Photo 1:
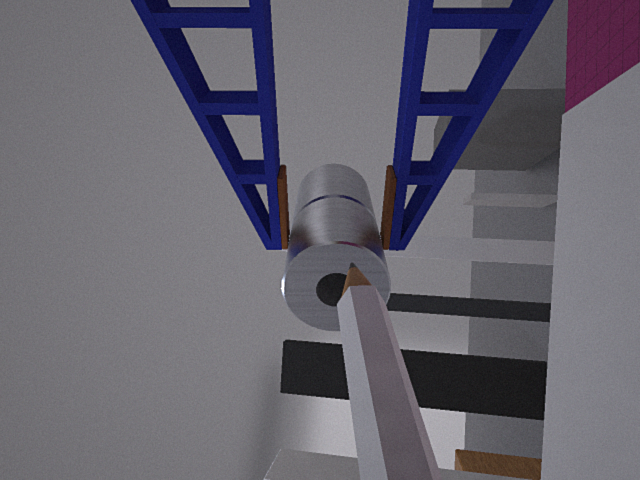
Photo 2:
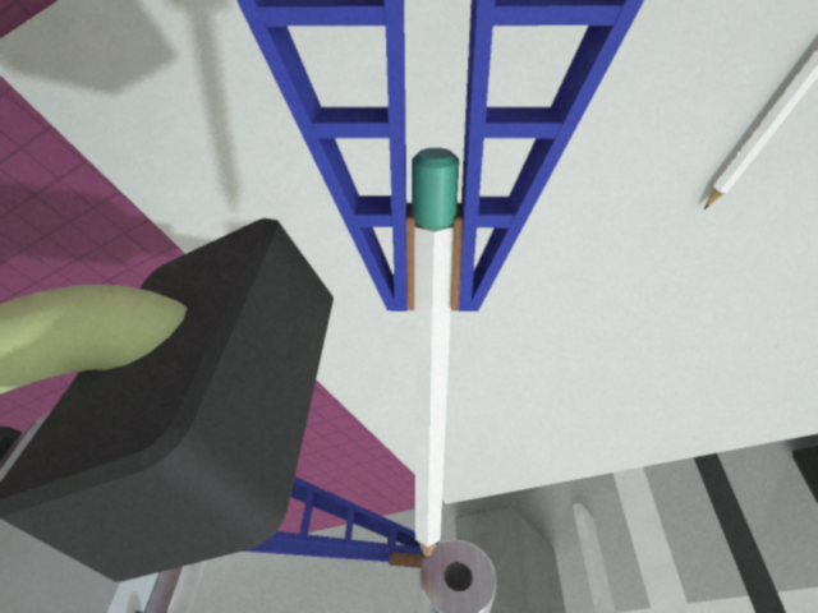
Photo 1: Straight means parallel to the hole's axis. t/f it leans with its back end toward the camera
true

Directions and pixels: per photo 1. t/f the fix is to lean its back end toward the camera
false

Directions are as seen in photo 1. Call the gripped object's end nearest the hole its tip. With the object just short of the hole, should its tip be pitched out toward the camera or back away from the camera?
Out toward the camera

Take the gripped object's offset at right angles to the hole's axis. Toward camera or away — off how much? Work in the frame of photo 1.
8.5 mm toward the camera.

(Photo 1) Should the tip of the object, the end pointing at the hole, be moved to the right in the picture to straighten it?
Yes

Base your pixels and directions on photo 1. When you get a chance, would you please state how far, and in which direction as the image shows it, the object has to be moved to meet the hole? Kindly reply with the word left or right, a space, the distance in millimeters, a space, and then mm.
left 3.1 mm

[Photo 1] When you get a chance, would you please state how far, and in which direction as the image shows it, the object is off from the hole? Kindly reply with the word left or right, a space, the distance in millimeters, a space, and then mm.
right 3.1 mm

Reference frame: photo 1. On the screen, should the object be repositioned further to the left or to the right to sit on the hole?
It should be repositioned further to the left.
